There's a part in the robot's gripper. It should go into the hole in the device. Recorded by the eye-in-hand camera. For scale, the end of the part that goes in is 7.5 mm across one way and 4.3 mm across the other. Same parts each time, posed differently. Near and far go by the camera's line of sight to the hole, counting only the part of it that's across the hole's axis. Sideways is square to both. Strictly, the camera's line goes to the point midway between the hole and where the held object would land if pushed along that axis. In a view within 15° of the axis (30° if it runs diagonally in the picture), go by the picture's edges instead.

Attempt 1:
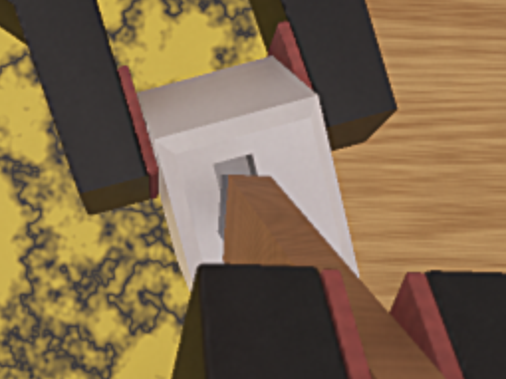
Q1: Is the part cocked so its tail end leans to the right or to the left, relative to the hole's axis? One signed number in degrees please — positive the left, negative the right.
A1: 0
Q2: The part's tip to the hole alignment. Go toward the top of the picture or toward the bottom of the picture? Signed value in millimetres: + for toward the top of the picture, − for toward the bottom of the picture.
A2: 1.5
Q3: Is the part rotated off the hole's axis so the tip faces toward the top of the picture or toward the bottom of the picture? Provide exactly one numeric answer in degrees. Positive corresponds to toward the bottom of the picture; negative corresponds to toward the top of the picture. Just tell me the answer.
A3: 3
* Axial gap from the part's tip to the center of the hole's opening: 1.2 mm

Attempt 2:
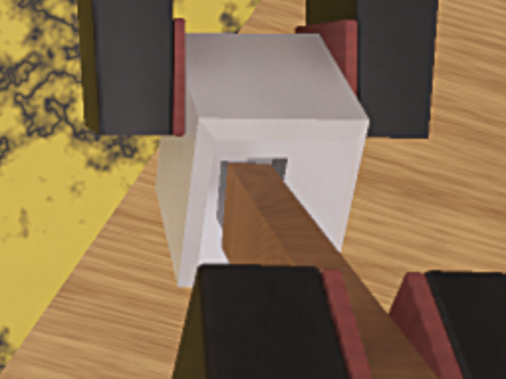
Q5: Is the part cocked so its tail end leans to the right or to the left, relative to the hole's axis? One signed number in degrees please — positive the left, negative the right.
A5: -6
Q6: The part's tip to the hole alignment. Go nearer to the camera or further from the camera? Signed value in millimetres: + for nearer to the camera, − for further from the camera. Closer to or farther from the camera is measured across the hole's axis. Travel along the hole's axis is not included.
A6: -1.6
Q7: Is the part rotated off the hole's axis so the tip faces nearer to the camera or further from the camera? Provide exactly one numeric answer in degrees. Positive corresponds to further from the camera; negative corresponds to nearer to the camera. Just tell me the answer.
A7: 15
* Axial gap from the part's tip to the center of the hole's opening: 1.2 mm

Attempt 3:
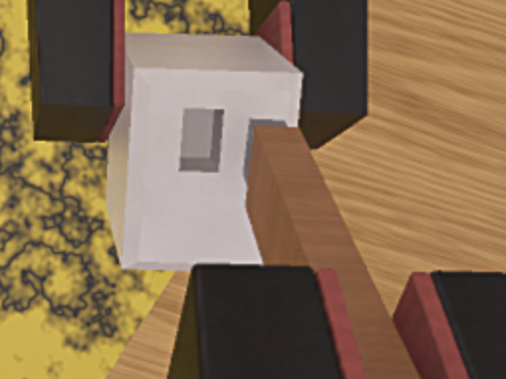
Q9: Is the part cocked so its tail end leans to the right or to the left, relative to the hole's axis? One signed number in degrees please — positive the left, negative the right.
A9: 4
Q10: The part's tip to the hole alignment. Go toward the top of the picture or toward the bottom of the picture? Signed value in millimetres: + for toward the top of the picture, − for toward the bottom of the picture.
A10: 0.0
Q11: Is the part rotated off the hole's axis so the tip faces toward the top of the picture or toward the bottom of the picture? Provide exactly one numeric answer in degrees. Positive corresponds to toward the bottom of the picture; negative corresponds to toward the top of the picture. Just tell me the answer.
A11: -8
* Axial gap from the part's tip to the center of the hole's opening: 2.3 mm

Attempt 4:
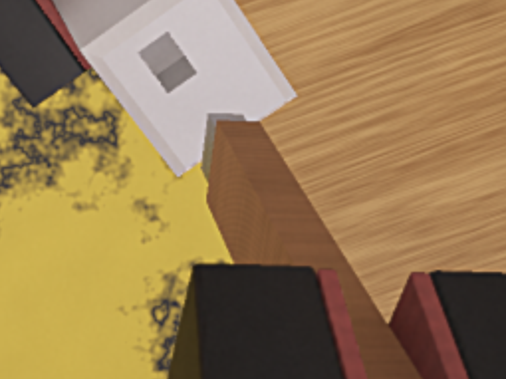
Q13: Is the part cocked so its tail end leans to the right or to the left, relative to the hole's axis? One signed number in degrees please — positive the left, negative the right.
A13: 4
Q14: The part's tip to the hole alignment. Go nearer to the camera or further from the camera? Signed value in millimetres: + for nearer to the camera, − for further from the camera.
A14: 1.7
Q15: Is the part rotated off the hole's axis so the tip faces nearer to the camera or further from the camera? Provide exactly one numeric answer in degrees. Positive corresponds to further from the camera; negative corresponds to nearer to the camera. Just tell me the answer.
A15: 7
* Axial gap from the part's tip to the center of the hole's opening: 19.1 mm

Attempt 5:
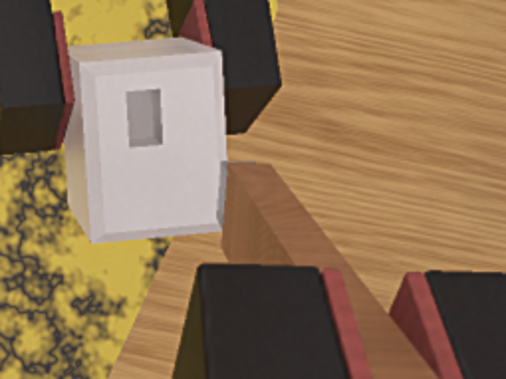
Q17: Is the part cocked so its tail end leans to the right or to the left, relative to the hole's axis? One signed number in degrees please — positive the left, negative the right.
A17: 5
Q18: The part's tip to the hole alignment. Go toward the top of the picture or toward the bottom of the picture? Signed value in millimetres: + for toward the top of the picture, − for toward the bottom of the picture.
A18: 5.3
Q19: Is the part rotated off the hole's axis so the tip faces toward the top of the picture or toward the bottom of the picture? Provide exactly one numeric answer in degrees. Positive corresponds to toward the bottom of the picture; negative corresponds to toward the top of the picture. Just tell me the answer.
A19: -6
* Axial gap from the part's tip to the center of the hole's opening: 22.2 mm

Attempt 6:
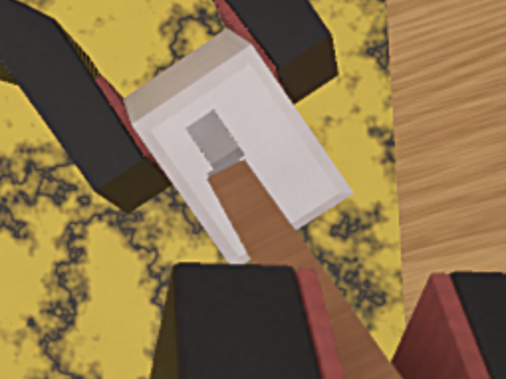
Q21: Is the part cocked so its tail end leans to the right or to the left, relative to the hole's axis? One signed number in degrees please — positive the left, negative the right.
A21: -3
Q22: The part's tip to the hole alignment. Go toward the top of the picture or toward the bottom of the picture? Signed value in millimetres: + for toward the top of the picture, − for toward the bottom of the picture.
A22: 1.1
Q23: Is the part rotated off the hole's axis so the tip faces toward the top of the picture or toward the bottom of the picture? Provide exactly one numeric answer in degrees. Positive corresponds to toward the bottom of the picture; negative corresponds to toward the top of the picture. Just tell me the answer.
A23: -5
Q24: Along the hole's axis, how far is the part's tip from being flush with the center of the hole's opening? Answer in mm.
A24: Hard to tell when looking along the axis: about 18 to 34 mm. A look from the side would help.

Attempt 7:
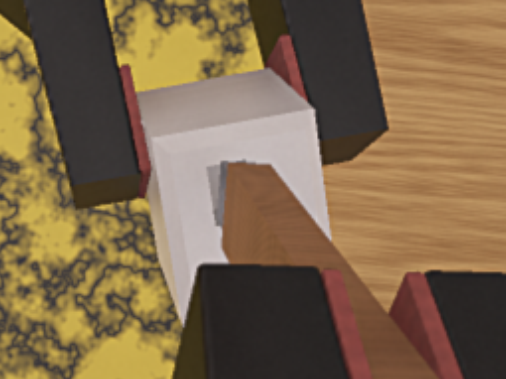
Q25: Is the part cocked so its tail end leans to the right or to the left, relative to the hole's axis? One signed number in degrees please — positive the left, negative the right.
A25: 0
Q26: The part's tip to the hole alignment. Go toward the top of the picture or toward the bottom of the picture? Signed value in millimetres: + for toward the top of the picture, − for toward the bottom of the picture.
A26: -1.9
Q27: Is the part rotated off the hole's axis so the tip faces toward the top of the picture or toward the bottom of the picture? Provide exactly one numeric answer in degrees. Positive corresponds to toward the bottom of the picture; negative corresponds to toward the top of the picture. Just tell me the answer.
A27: 0
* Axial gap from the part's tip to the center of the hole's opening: 3.7 mm

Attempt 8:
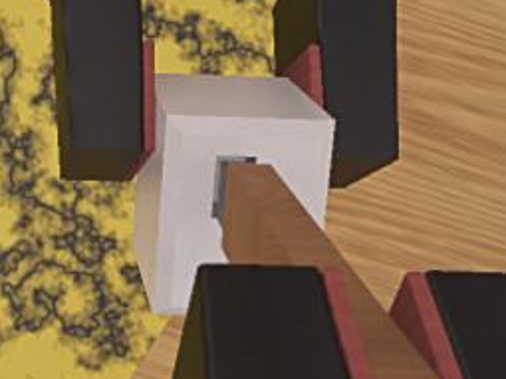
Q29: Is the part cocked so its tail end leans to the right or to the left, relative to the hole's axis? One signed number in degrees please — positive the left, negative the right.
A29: 0
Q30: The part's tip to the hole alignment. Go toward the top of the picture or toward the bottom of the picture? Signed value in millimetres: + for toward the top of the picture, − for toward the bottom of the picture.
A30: 0.0
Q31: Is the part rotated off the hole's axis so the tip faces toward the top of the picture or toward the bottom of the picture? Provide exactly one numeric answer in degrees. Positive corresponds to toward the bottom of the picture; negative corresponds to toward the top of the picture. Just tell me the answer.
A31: 0
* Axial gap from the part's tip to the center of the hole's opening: 0.6 mm
